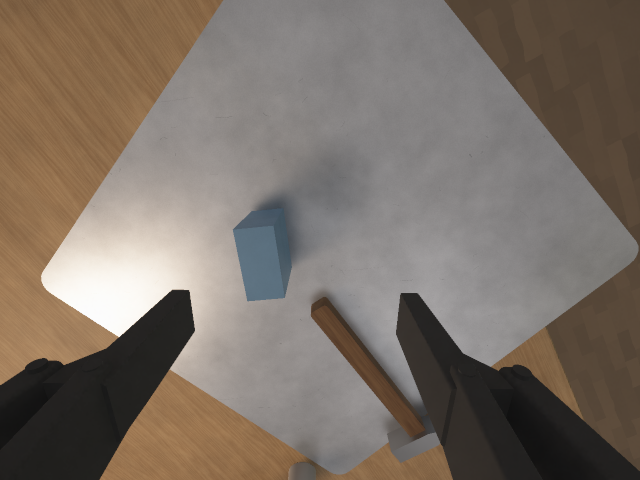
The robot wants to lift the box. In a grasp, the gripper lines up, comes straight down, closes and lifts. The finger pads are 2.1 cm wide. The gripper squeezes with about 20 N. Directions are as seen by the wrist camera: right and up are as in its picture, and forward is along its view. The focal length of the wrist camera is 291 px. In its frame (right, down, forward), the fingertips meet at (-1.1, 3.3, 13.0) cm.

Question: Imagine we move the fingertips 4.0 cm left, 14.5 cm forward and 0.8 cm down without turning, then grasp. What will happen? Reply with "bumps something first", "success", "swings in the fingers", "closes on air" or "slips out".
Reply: success

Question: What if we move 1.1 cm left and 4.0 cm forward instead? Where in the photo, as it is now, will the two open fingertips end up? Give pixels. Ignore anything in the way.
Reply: (203, 294) and (360, 296)

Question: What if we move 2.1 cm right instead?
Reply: (238, 311) and (444, 314)

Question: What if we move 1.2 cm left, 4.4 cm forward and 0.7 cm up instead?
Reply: (204, 281) and (358, 283)

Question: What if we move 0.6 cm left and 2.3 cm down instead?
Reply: (178, 363) and (383, 366)
